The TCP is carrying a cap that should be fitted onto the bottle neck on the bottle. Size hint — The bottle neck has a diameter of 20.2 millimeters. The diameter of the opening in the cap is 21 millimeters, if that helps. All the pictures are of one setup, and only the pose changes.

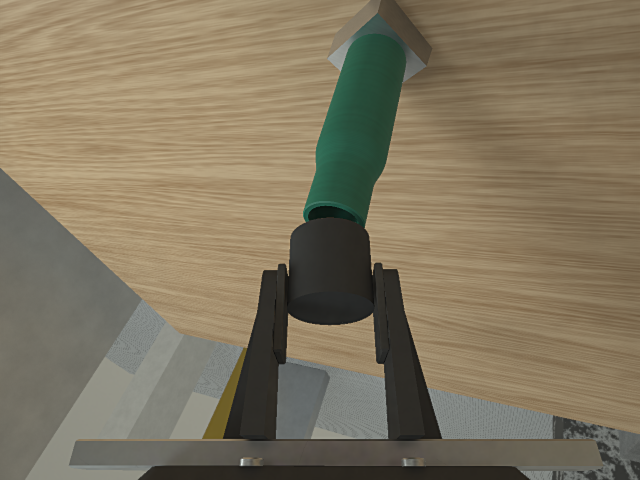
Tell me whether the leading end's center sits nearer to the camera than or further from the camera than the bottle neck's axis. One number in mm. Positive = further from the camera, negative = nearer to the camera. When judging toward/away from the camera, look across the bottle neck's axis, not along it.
2.7

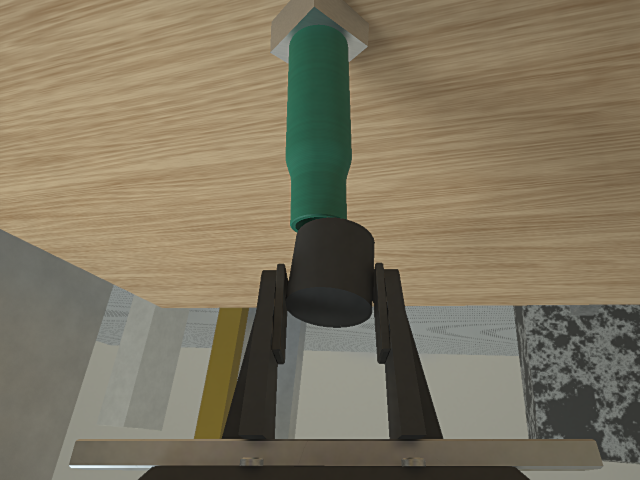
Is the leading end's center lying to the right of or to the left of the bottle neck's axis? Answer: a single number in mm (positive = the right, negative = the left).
5.4
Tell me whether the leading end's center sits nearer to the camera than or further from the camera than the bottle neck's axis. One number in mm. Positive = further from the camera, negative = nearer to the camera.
-11.6

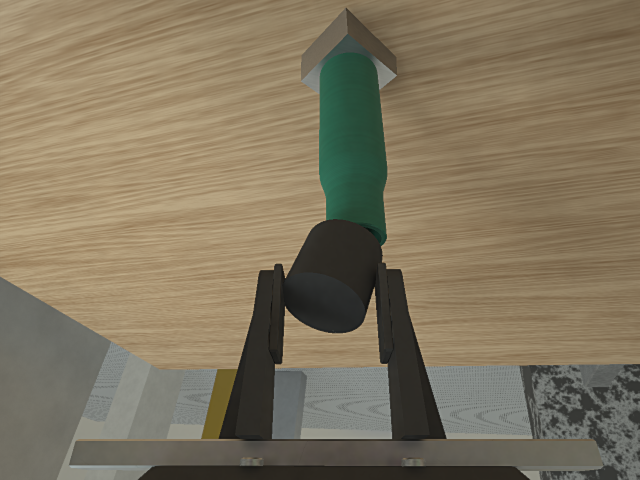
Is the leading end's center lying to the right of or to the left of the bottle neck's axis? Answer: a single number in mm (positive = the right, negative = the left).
-4.1
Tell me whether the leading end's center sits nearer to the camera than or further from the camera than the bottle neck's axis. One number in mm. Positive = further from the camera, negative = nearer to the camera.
-3.0
